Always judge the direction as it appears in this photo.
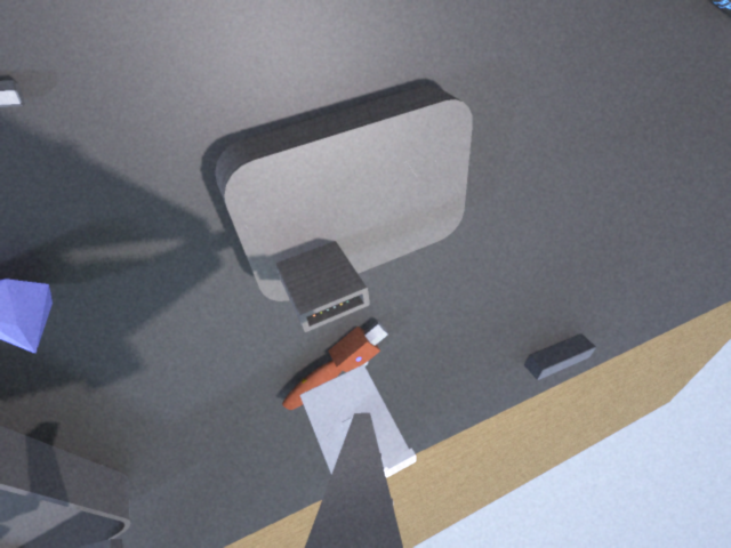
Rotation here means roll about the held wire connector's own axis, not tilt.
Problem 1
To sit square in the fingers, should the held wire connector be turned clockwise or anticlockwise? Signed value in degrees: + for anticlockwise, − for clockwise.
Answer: -4
